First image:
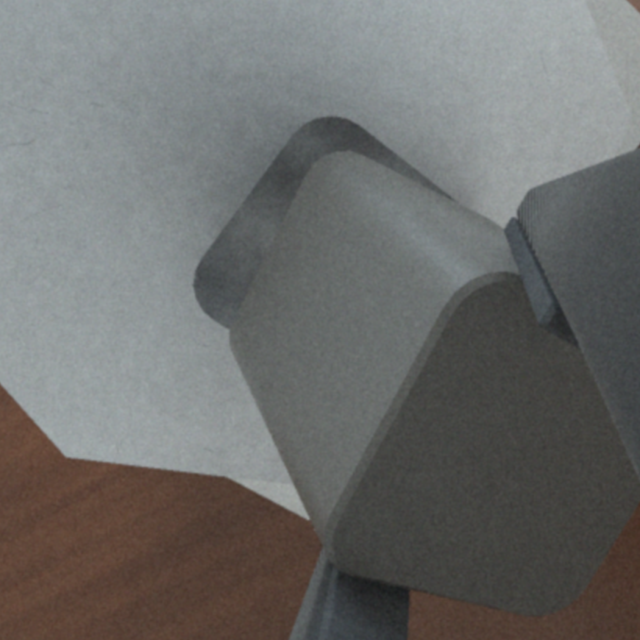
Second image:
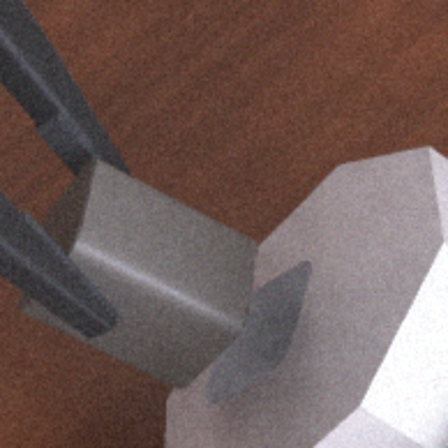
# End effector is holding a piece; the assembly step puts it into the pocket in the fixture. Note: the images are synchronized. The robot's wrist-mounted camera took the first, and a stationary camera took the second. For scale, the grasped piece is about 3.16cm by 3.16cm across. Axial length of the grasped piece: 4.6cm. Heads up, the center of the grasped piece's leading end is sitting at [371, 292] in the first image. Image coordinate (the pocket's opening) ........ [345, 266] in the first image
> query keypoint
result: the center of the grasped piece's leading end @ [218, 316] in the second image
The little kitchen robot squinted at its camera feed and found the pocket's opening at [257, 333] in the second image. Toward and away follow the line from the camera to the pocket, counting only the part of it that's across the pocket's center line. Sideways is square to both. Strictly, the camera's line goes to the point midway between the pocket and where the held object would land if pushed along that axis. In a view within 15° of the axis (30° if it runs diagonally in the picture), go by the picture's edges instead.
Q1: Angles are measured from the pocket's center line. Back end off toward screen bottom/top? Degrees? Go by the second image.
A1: Toward screen bottom, 6°
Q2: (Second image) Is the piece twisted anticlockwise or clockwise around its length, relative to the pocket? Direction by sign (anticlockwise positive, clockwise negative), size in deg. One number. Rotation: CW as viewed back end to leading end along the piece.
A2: 10
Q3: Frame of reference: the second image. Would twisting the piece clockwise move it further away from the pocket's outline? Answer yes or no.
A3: No
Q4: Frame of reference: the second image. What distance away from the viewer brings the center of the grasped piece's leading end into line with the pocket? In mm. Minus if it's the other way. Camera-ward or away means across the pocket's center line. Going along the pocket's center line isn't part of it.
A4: -0.7
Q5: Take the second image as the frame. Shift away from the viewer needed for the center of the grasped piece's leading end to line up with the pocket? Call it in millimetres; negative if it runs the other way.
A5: -0.7
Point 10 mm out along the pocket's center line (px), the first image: [358, 289]
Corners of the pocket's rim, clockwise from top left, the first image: [321, 95], [504, 238], [365, 413], [173, 296]
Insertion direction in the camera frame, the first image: [-0.26, -0.38, 0.88]
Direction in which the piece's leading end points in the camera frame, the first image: [-0.37, -0.40, 0.84]
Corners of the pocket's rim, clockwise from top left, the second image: [232, 304], [317, 252], [284, 365], [198, 412]
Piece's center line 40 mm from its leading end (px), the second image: [76, 244]
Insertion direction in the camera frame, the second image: [0.82, 0.47, 0.33]
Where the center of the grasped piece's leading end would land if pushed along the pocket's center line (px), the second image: [252, 338]
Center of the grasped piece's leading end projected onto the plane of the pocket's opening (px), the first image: [357, 267]
